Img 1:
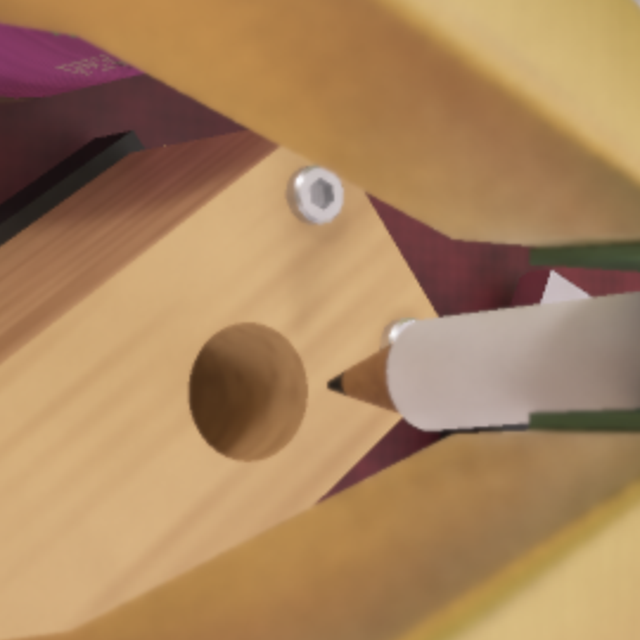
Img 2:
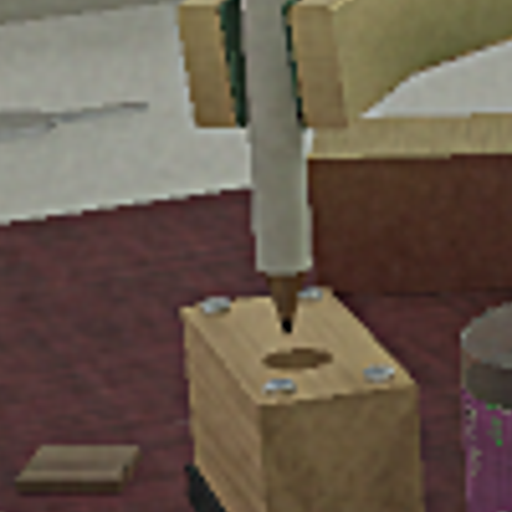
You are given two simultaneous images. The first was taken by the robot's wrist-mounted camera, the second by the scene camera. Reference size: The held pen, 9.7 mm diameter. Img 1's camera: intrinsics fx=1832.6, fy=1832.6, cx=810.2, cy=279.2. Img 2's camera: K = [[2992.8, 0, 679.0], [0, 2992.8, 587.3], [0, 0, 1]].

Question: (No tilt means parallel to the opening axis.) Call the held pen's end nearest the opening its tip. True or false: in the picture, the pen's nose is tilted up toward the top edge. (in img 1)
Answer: False
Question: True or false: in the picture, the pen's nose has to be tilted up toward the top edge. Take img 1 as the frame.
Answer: True
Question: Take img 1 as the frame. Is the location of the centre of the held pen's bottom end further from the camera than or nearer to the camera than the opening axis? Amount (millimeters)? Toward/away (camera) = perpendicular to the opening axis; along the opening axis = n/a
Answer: 4 mm further
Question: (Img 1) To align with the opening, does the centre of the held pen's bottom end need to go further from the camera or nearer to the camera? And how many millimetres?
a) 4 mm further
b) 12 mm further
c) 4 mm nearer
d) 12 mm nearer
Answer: c
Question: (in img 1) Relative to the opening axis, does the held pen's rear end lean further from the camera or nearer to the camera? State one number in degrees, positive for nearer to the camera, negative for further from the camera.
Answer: -2
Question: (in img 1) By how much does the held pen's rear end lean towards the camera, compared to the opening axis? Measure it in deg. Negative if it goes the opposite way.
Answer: -2
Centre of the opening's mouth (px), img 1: (249, 391)
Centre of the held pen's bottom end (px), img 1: (331, 385)
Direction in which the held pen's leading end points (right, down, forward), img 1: [-0.81, 0.10, 0.58]
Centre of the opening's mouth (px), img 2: (297, 359)
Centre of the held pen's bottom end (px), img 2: (287, 334)
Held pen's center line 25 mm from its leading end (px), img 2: (280, 201)
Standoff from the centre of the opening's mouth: 6 mm
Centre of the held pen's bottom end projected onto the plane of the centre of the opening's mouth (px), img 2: (290, 367)
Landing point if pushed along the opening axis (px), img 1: (289, 387)
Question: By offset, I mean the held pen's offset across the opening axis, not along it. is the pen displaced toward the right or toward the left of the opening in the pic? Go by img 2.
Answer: toward the left
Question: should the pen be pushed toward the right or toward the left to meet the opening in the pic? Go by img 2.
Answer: toward the right
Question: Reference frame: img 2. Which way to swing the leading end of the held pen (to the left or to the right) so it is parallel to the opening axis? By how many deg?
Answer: 1° right
